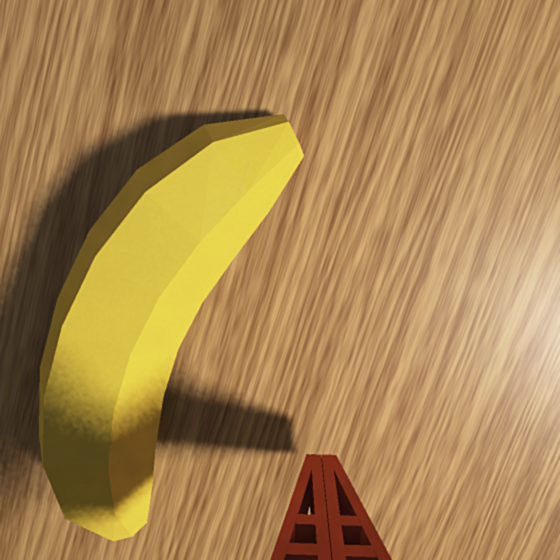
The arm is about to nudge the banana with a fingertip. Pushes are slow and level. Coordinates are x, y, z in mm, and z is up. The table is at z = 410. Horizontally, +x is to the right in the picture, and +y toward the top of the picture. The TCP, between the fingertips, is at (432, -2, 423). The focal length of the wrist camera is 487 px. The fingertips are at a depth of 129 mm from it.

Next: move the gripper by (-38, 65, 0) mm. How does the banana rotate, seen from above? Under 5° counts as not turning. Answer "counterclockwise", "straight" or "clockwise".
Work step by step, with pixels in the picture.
The push goes from (320, 471) to (167, 226).
In the picture, it goes mostly up.
The center of mass is at (137, 330).
The push's line passes right of the center of mass.
Pushing up, right of the center of mass, turns it counterclockwise.
Answer: counterclockwise
